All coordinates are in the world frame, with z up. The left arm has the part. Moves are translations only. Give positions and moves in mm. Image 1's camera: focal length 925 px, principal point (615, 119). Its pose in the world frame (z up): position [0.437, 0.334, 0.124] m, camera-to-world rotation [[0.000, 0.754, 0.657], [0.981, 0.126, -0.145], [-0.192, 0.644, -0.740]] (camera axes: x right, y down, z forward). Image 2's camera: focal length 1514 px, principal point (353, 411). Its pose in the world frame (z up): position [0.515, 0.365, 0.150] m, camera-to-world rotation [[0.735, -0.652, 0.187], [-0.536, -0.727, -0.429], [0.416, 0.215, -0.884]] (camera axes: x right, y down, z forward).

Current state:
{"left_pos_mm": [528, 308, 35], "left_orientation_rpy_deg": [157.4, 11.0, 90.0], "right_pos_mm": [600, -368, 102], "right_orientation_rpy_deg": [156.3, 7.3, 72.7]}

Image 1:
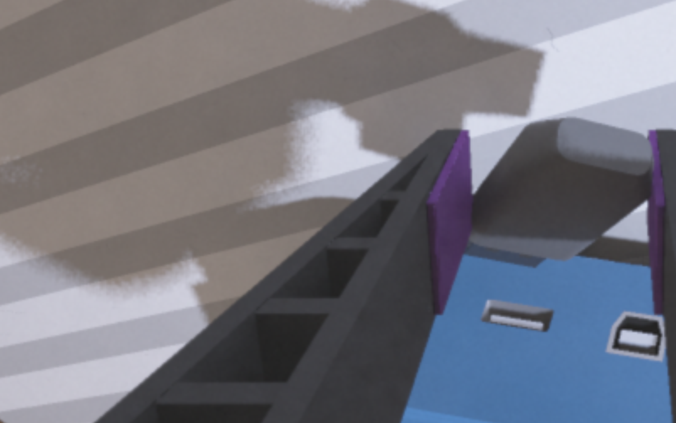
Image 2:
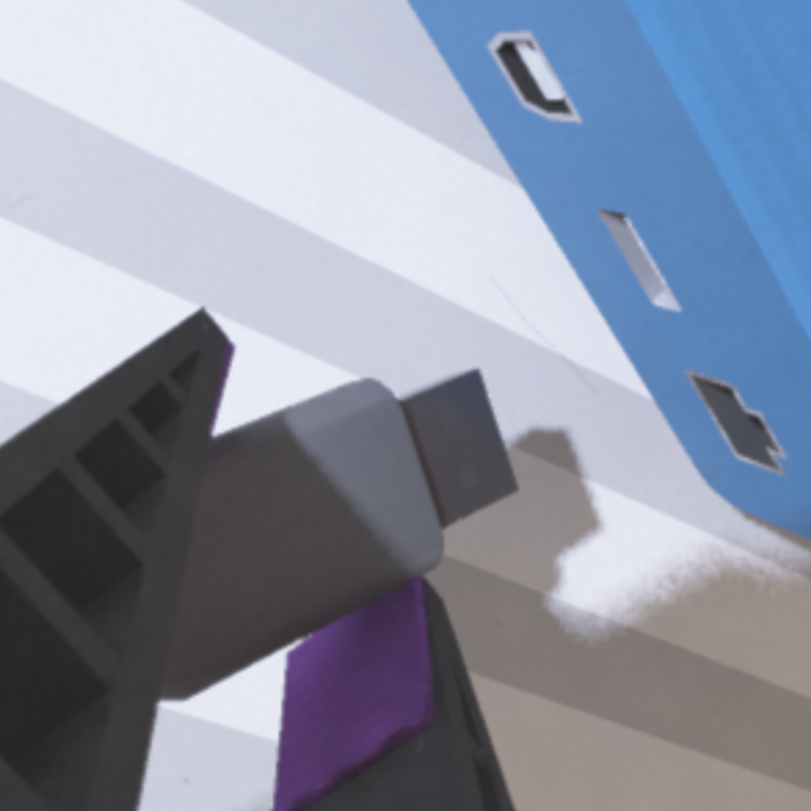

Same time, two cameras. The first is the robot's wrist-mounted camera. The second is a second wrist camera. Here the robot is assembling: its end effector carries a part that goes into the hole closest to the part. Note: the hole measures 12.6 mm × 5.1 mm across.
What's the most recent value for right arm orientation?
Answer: [156.3, 7.3, 72.7]
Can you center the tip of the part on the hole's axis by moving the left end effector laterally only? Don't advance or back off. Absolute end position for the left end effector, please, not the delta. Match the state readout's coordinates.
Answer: [528, 307, 29]
